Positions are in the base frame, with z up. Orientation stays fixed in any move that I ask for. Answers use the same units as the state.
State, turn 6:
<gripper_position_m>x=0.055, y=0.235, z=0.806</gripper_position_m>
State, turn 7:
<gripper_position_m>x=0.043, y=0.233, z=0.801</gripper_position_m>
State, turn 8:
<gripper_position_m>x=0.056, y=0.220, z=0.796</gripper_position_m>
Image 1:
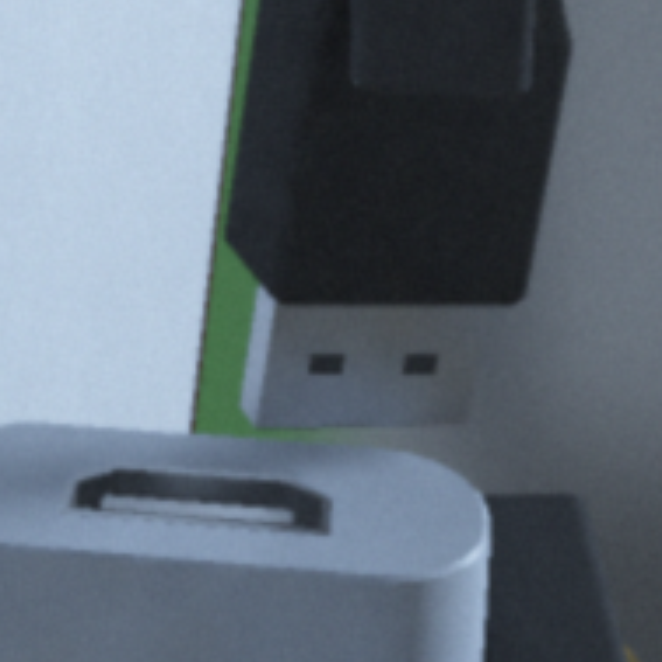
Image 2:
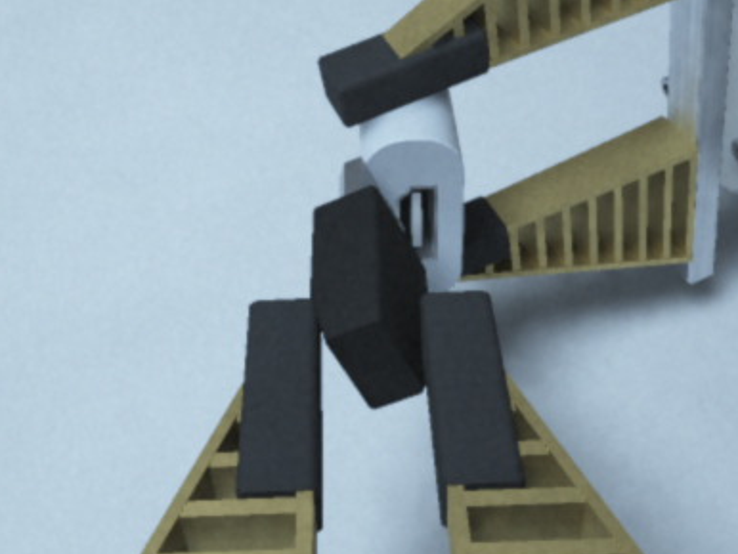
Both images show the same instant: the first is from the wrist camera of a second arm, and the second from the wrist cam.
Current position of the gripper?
x=0.056, y=0.220, z=0.796
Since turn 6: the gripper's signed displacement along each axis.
x=0.001, y=-0.015, z=-0.010
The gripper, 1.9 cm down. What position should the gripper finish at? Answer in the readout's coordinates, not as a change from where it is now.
x=0.056, y=0.220, z=0.777
